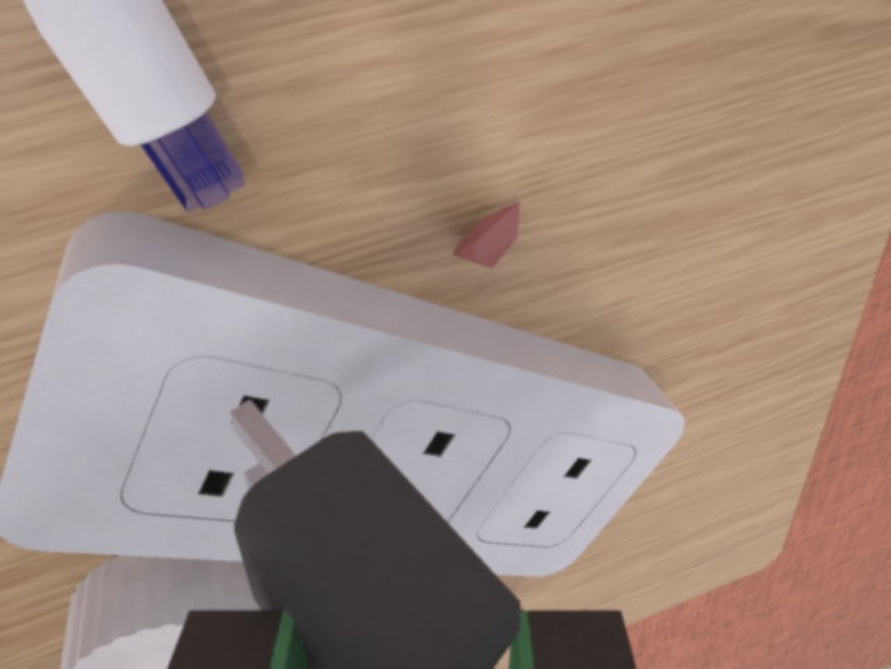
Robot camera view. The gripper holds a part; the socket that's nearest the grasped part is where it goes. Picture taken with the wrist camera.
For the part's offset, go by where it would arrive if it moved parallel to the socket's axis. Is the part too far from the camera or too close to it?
Too close to the camera, by 13.5 mm.

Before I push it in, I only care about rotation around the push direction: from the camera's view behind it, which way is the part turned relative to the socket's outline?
Counterclockwise

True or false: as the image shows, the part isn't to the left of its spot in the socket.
True

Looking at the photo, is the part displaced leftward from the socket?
No

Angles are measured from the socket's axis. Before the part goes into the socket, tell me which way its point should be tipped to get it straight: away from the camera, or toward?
Away

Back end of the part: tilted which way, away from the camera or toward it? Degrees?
Away from the camera, 12°

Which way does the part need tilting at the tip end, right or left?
Right
